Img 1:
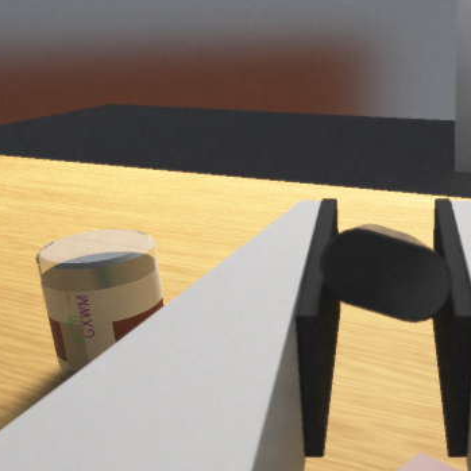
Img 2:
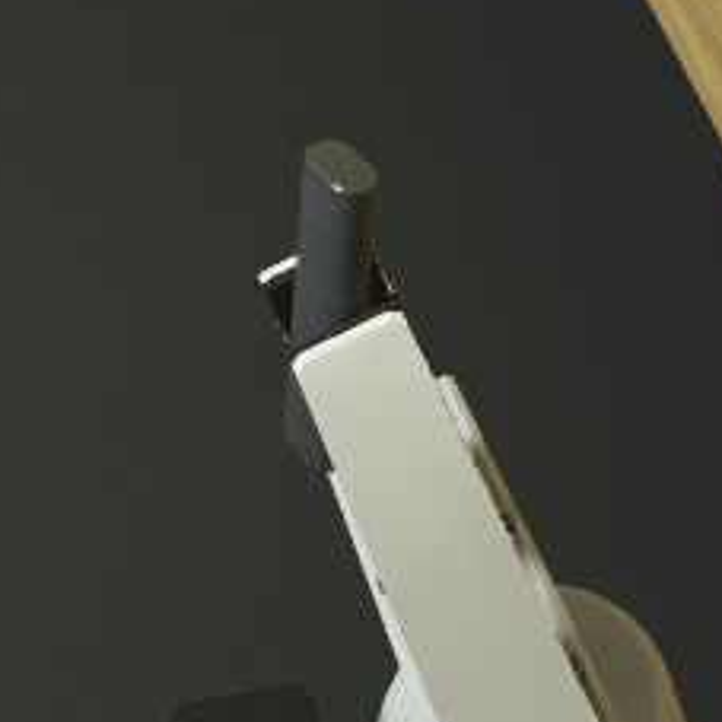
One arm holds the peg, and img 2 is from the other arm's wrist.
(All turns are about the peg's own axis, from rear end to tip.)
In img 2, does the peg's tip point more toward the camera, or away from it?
Toward

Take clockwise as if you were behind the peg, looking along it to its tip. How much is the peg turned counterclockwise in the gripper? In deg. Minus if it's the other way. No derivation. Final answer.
-17
